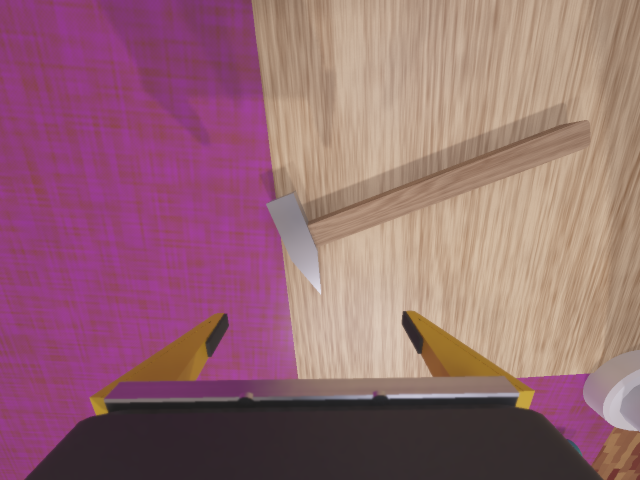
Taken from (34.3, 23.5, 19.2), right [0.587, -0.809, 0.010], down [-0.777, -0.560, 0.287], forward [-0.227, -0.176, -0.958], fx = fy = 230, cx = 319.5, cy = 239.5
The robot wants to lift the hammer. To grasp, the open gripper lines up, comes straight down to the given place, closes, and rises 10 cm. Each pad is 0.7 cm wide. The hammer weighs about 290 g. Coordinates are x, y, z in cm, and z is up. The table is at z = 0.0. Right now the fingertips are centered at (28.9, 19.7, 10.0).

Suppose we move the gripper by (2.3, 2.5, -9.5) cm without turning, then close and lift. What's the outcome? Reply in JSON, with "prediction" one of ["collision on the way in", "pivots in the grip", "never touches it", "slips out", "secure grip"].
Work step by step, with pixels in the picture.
Open fingertips: (258, 213) and (356, 212)
Their height above the table: 0.5 cm
Way in: a finger hits the hammer at (361, 210).
Answer: {"prediction": "collision on the way in"}
